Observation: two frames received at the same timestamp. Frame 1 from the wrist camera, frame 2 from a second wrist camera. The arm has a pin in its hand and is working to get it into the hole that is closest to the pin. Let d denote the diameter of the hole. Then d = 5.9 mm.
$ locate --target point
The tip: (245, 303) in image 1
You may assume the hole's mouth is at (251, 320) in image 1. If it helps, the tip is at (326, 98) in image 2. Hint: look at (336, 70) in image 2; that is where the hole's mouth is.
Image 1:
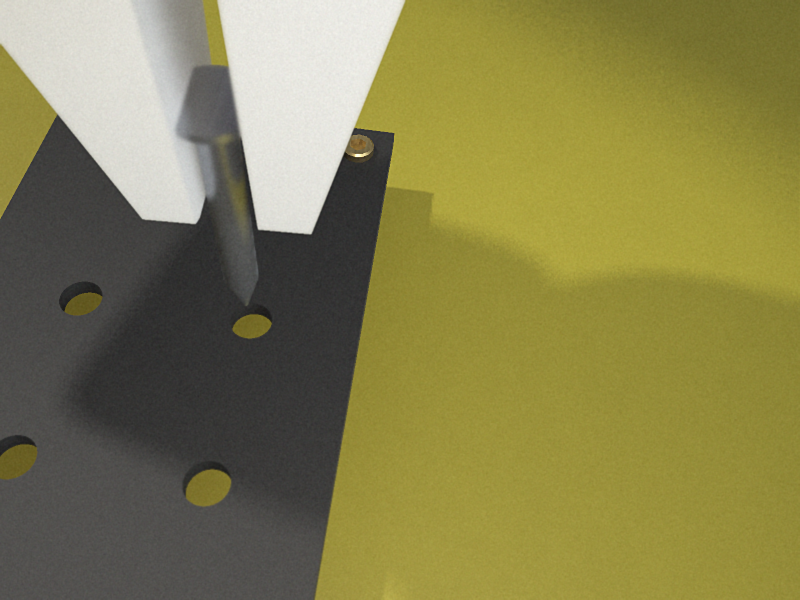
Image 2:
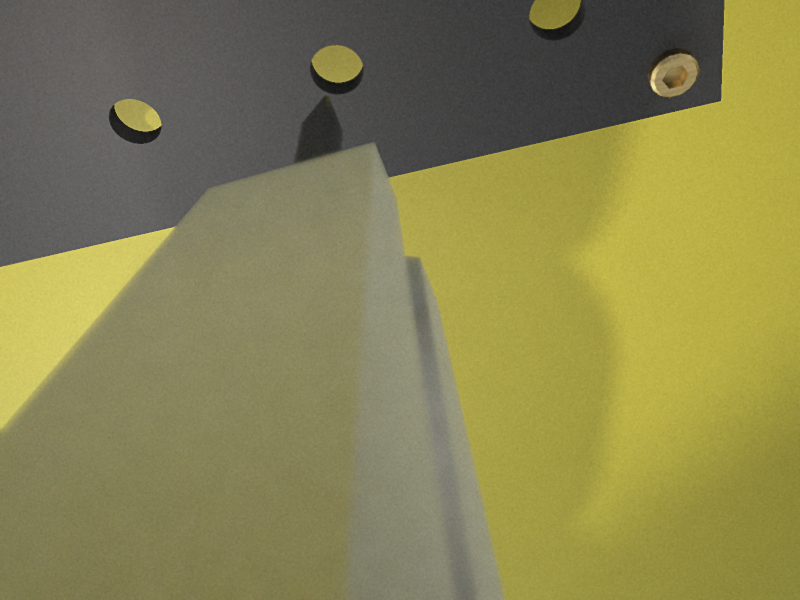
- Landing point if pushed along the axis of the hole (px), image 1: (249, 326)
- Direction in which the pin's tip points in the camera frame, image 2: [0.02, -0.72, 0.69]
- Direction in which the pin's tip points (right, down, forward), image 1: [-0.07, 0.53, 0.84]
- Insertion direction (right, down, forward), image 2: [-0.02, -0.70, 0.71]
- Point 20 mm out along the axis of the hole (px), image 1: (235, 228)
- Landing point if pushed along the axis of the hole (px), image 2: (328, 72)
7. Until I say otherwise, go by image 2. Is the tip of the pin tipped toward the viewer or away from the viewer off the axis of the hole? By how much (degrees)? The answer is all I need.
Toward, 2°
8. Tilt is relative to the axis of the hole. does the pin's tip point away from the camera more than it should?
no
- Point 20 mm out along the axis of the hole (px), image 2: (330, 176)
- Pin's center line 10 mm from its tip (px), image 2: (318, 153)
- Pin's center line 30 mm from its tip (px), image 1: (218, 147)
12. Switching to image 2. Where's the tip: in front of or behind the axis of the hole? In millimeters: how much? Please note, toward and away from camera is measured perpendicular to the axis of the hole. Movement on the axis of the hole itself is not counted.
0 mm
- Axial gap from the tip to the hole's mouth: 6 mm
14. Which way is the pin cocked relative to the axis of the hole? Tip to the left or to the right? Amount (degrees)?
Right, 2°
